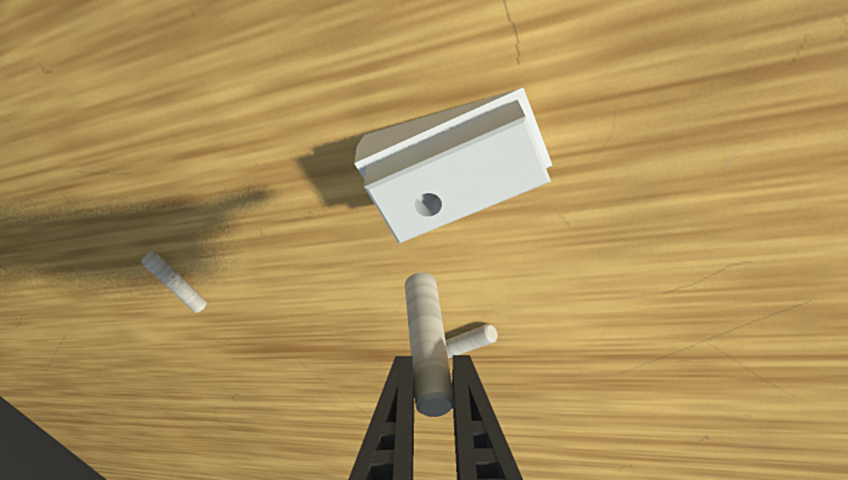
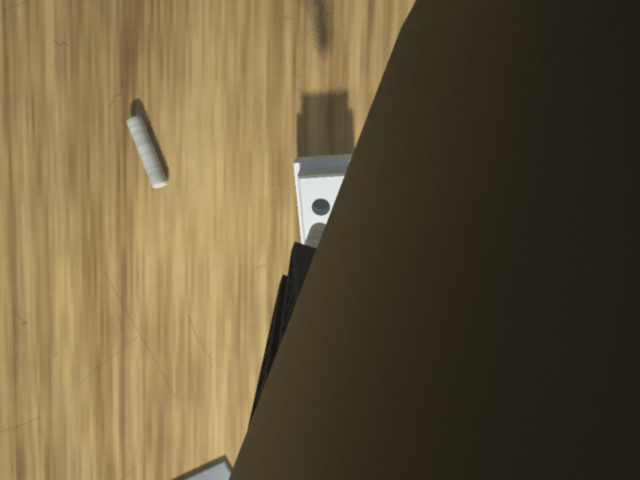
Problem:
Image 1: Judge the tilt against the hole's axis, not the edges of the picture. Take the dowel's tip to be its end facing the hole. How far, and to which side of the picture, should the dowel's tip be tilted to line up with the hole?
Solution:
2° to the right
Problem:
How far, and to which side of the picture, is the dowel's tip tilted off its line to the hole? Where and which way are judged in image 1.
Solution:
2° to the left
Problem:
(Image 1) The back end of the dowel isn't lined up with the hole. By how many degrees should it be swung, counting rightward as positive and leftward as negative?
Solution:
-2°
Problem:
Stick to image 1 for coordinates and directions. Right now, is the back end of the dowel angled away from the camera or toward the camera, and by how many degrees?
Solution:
Away from the camera, 4 degrees
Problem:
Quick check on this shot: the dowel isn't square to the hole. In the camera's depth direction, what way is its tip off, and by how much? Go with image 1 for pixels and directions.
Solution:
Toward the camera, 4°
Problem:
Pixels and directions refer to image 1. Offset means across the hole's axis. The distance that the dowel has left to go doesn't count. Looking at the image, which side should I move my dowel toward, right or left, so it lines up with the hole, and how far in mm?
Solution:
Right, 3.7 mm
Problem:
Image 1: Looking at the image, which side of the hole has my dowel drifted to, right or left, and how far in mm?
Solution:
Left, 3.7 mm
